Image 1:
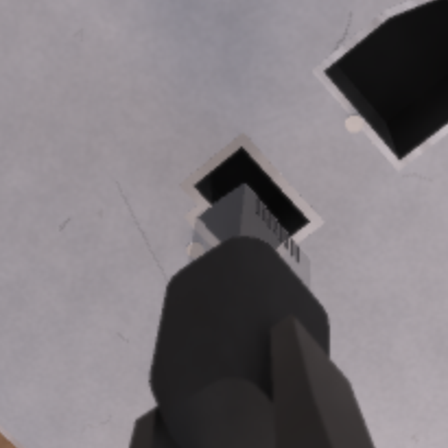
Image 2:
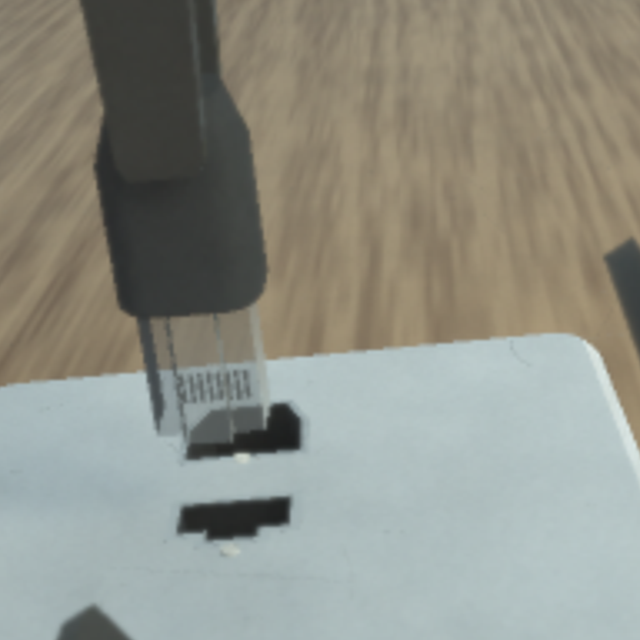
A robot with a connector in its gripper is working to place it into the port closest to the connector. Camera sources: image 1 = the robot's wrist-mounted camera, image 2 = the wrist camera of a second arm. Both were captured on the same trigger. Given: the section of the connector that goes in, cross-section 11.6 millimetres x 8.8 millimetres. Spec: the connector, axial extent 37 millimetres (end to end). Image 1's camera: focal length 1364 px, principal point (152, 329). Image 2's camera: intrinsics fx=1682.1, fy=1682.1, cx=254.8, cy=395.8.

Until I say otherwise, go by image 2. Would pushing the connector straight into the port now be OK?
No. Tilt the connector's rear end 5.5° further from the camera, pivoting on its tip. Roll it 2.8° anticlockwise, as seen from its rear end. Shift the connector 0.7 mm to the right. Then slide it straight in.
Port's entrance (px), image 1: (252, 203)
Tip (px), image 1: (253, 237)
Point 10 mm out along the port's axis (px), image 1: (255, 239)
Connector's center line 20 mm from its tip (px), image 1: (245, 334)
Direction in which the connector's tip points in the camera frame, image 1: [0.10, -0.52, 0.85]
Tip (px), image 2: (214, 419)
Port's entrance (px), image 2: (234, 515)
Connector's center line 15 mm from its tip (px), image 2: (194, 291)
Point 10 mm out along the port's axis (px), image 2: (223, 431)
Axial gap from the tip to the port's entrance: 11.3 mm
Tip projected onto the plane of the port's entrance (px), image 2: (227, 514)
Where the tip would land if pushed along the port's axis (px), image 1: (250, 196)
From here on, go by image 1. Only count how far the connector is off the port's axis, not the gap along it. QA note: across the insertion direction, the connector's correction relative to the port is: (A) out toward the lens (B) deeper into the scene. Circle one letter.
B
